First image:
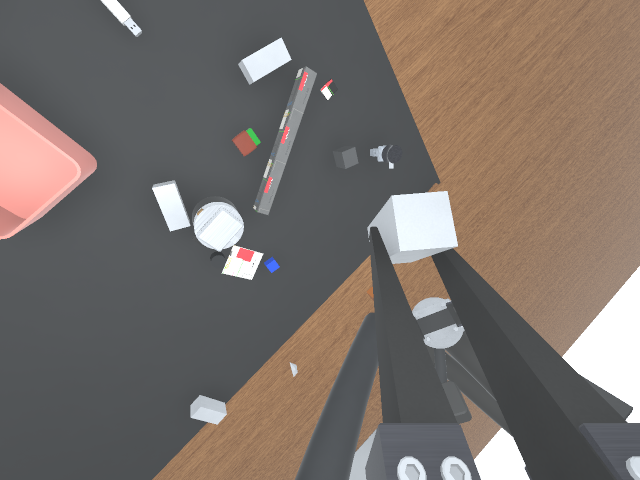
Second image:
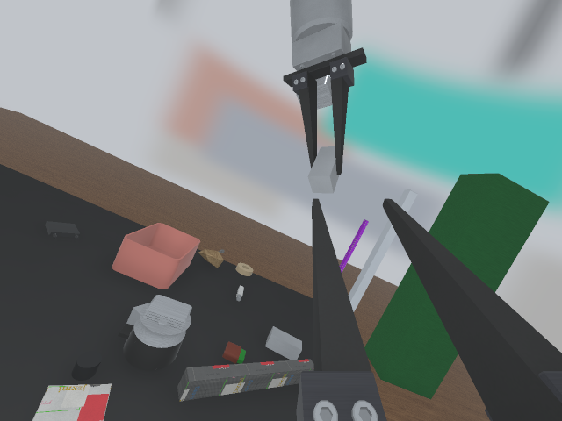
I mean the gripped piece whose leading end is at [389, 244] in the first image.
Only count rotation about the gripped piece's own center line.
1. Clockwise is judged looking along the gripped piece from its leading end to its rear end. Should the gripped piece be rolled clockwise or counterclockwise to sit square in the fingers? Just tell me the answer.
counterclockwise
